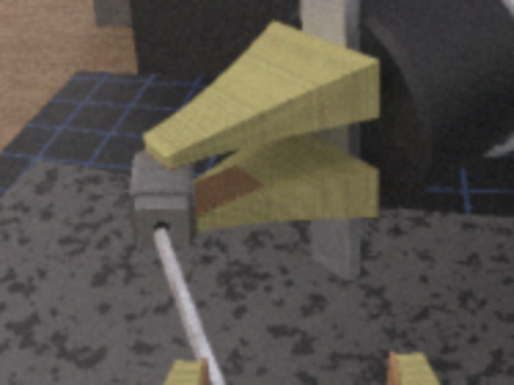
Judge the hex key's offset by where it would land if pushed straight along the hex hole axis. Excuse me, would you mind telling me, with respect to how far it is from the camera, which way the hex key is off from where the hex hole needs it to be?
Too near the camera

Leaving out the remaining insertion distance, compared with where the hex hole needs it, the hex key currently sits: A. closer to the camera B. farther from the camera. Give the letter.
A

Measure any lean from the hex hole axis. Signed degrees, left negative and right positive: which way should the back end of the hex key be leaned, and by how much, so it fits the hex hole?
-11.6°

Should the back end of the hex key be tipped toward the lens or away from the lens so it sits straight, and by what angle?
Away from the lens, 2.8°

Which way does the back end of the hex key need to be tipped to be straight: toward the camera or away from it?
The back end needs to be tipped away from the camera.

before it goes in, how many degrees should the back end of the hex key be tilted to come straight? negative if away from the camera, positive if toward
-2.8°
